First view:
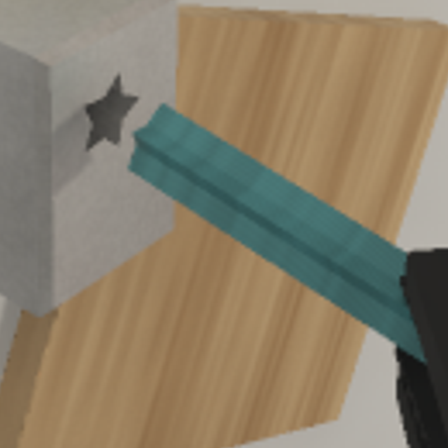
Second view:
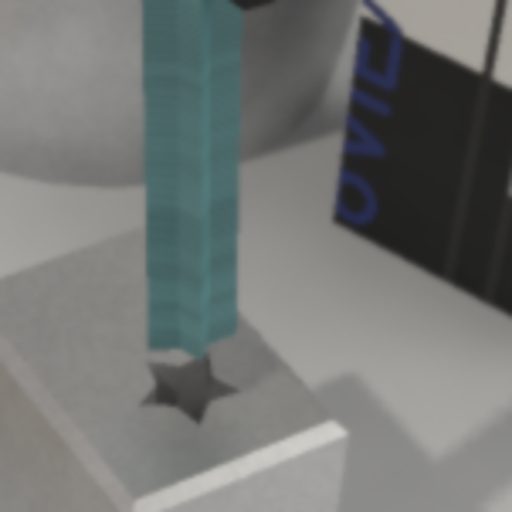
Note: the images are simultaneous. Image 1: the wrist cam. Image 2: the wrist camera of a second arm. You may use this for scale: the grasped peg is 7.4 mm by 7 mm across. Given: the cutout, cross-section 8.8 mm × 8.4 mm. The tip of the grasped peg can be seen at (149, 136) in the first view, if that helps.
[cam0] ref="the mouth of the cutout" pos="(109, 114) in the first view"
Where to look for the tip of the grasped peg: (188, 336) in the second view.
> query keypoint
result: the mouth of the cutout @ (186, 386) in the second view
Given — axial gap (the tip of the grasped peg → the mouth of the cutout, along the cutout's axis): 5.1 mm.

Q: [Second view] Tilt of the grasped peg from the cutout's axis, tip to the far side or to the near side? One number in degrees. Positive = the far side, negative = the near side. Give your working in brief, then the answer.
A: Tip at (188, 336)
20 mm back along its center line: (187, 108)
If it were straight, that would be at (203, 126)
The difference has a component of 19.0 px to the far side
At about 8.47 px/mm, that's 19.0 / 8.47 = 2.2 mm
Its back end leans asin(2.2 / 20) = 6° that way, so its tip points to the near side
Final answer: -6
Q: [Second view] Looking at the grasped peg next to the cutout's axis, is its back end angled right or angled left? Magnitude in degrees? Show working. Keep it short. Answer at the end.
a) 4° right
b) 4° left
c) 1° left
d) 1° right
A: Tip at (188, 336)
20 mm back along its center line: (187, 108)
If it were straight, that would be at (203, 126)
The difference has a component of 17.2 px left
At about 13.54 px/mm, that's 17.2 / 13.54 = 1.3 mm
Its back end leans asin(1.3 / 20) = 4° that way, so its tip points right
Final answer: b
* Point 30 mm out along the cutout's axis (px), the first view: (364, 236)
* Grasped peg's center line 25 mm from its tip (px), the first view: (359, 269)
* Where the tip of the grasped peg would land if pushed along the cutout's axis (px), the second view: (184, 384)
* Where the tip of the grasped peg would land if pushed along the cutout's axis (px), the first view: (109, 117)
